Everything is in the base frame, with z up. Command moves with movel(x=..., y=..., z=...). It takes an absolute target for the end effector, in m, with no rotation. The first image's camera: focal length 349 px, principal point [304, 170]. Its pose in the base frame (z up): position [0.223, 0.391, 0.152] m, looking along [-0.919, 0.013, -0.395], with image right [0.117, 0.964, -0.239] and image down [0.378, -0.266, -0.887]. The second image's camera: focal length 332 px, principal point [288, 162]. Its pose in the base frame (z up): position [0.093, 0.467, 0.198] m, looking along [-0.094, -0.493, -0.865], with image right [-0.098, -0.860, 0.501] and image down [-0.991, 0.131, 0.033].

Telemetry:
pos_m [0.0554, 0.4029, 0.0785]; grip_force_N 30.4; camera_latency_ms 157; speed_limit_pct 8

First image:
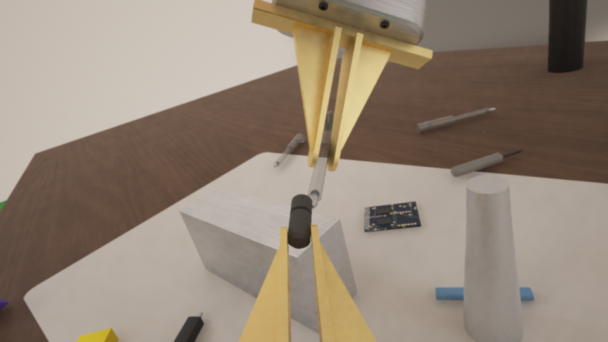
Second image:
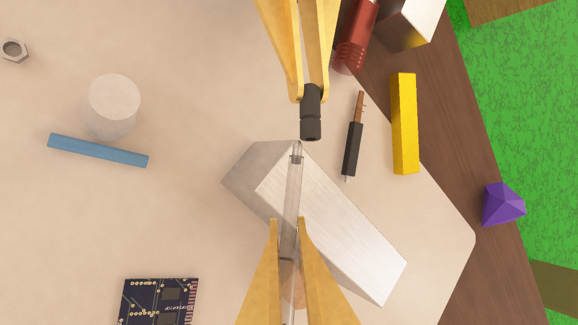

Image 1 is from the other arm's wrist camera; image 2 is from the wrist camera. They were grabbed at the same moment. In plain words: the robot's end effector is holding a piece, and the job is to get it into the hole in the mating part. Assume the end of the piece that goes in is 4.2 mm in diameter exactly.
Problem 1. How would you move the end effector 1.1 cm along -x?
movel(x=0.0444, y=0.4029, z=0.0785)
